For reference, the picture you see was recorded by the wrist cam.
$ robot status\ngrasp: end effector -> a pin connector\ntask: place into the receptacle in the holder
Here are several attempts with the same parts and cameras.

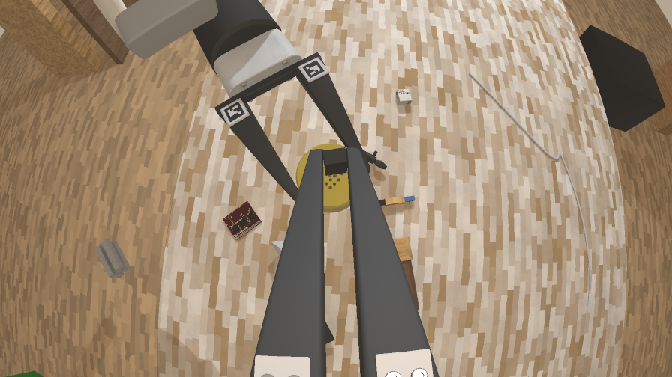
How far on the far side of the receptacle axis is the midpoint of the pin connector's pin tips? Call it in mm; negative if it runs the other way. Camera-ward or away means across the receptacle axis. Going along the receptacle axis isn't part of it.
+2.0
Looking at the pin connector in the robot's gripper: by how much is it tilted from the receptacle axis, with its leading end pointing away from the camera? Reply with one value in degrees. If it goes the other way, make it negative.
0
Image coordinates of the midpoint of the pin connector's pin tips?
[335, 172]
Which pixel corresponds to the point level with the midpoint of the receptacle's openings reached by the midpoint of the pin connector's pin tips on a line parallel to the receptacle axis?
[335, 178]

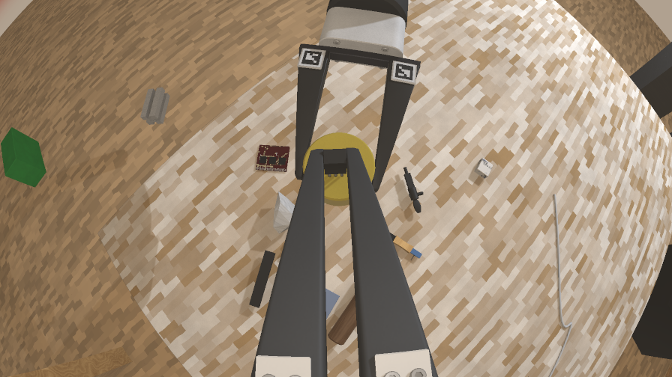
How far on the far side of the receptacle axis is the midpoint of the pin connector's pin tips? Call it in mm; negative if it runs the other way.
0.0
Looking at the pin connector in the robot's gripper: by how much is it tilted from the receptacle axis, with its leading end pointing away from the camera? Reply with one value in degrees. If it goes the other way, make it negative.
0
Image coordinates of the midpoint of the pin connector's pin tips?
[335, 172]
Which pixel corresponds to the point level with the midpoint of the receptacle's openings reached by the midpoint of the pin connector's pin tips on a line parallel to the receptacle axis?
[335, 172]

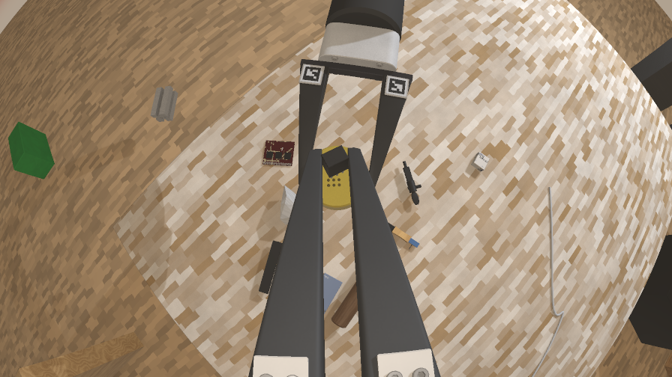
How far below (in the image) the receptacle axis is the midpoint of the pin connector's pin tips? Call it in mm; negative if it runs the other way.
-0.4
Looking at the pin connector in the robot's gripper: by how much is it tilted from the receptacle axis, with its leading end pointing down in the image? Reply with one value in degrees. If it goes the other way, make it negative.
+4
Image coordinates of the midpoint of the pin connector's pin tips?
[335, 172]
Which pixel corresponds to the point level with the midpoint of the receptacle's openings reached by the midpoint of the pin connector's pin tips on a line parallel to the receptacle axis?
[337, 181]

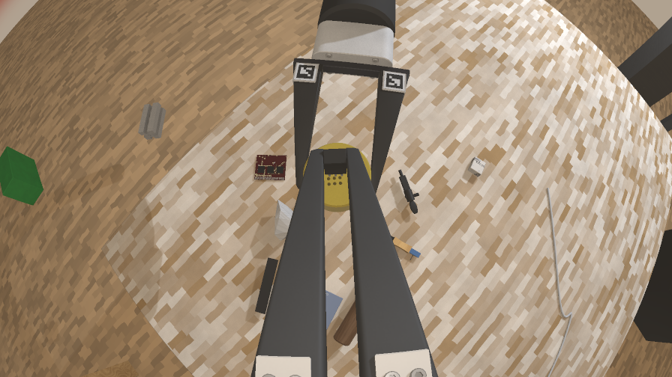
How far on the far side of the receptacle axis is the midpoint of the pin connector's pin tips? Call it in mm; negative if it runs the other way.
+1.1
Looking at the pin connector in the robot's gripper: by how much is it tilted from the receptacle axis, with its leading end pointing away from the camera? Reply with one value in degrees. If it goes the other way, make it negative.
0
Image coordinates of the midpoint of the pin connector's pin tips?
[335, 172]
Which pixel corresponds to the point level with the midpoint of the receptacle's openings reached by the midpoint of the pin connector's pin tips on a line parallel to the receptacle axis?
[335, 179]

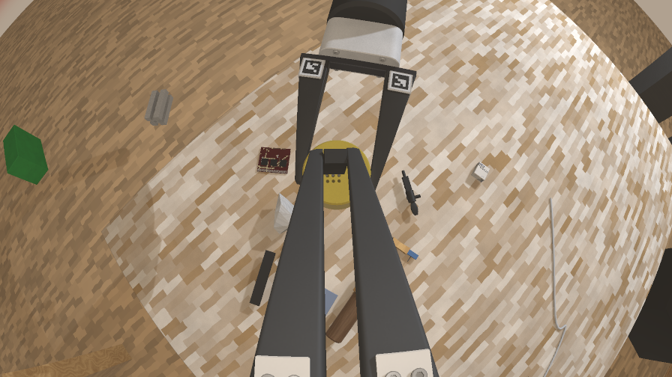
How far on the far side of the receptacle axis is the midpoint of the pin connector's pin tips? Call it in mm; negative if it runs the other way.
0.0
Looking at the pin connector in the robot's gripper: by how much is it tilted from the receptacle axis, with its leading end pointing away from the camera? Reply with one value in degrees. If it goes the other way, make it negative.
0
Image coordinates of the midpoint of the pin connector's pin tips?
[332, 172]
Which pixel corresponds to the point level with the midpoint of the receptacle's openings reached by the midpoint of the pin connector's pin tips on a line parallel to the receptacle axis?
[333, 178]

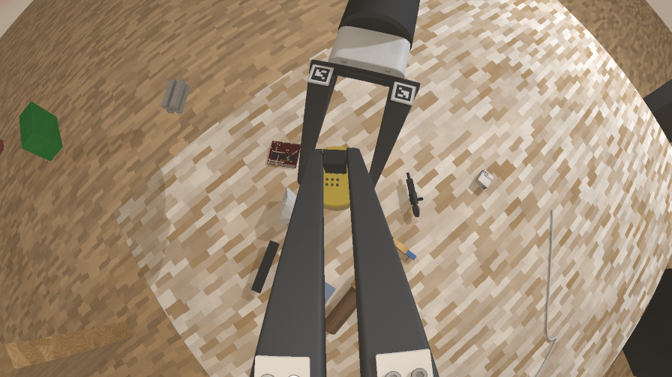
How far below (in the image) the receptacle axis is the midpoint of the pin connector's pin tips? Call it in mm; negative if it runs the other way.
-0.1
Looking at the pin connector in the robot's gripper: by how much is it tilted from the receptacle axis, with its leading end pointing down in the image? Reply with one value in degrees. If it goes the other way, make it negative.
-2
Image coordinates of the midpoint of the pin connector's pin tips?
[337, 170]
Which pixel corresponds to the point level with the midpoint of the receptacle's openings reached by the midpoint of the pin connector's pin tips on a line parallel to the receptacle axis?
[338, 181]

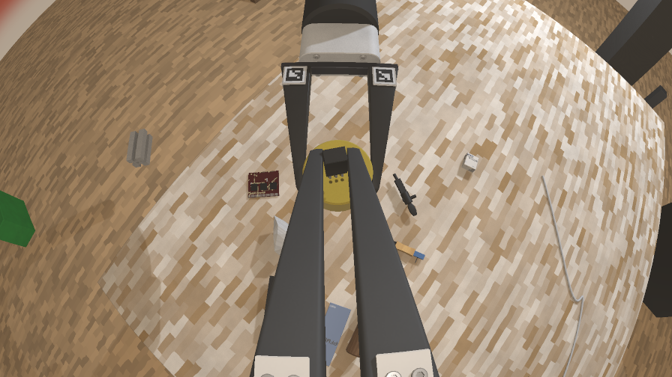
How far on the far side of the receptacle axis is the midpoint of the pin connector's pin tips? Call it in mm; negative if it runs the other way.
-0.1
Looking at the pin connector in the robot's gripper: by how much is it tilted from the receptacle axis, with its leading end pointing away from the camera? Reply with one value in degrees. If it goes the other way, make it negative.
0
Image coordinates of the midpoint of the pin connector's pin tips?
[335, 174]
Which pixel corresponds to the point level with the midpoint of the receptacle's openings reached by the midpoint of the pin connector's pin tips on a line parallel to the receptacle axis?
[335, 178]

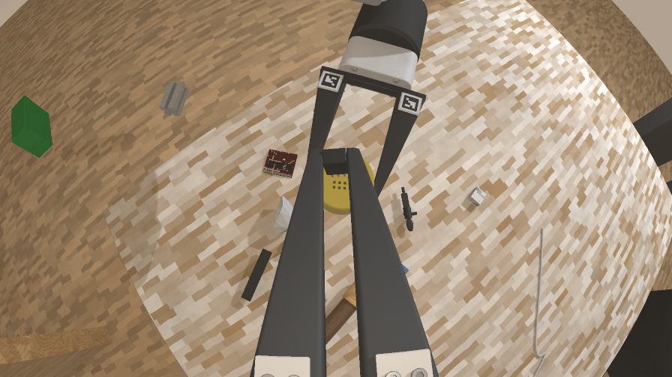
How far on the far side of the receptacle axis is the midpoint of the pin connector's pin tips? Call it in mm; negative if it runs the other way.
-1.8
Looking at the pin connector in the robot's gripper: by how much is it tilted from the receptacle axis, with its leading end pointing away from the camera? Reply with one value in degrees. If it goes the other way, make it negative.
+1
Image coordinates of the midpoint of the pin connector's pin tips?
[338, 172]
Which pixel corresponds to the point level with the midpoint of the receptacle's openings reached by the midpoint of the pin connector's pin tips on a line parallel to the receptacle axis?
[337, 187]
